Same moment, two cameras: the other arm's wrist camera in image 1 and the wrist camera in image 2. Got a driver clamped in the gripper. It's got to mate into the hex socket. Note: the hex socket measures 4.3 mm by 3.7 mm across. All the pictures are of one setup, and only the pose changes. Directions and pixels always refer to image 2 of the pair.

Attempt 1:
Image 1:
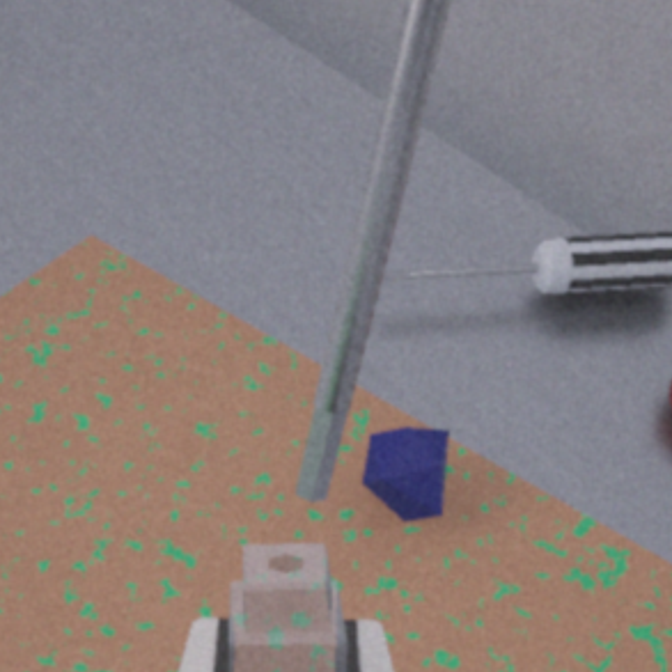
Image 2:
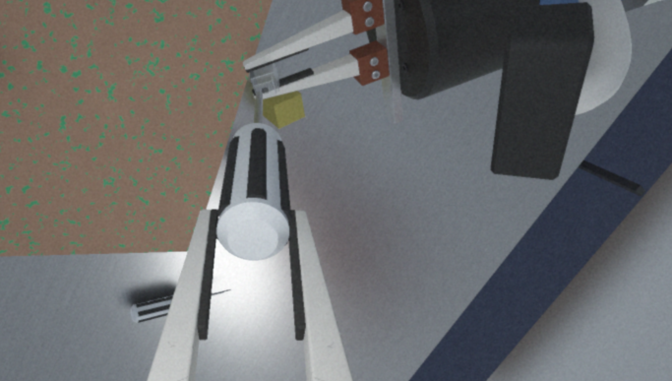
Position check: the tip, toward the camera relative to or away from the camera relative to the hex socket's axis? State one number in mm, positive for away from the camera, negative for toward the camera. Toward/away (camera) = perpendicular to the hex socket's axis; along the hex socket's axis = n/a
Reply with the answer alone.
-1.7

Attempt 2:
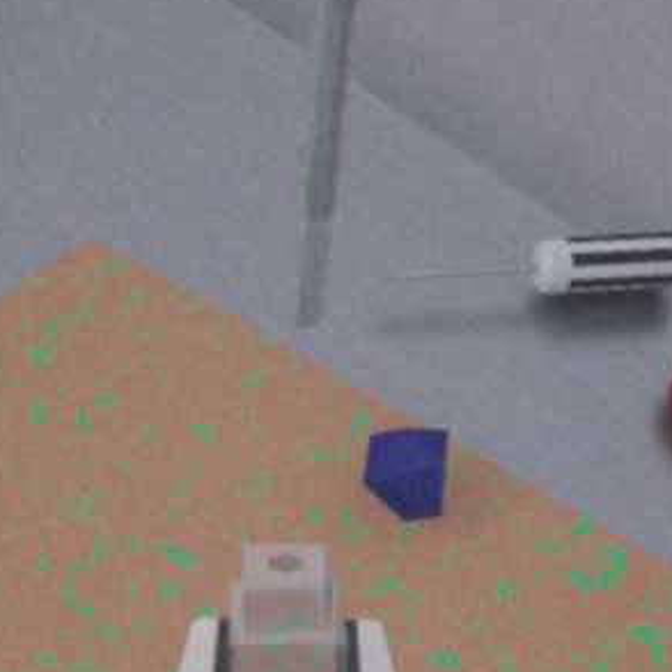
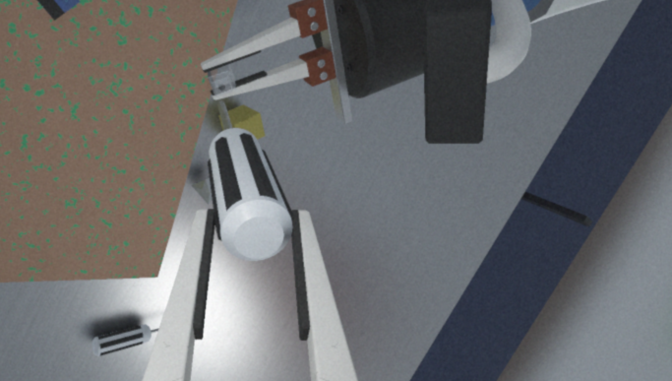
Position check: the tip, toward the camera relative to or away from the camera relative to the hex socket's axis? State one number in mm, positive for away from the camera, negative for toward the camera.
-1.3

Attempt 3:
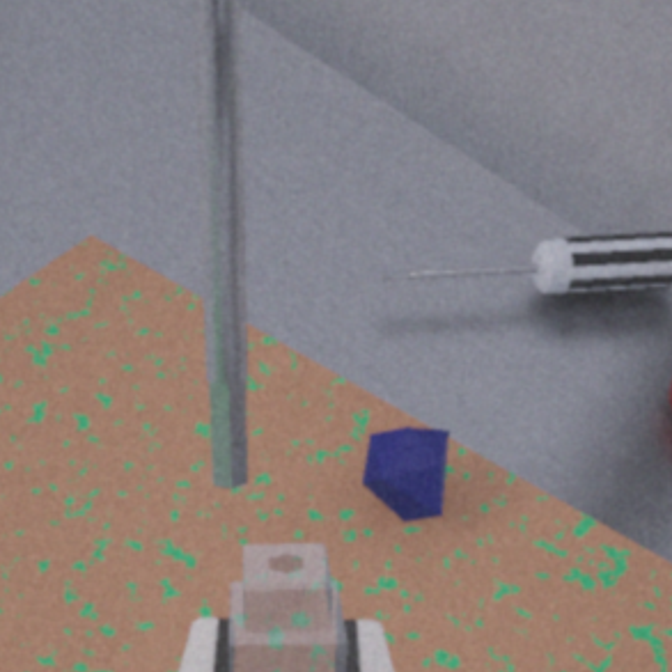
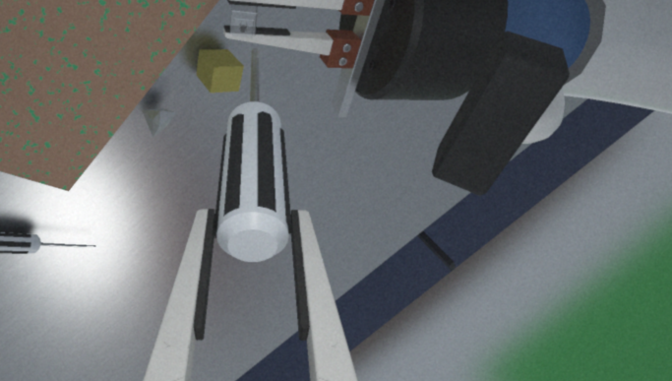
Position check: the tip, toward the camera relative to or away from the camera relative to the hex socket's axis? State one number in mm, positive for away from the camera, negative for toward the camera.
5.9
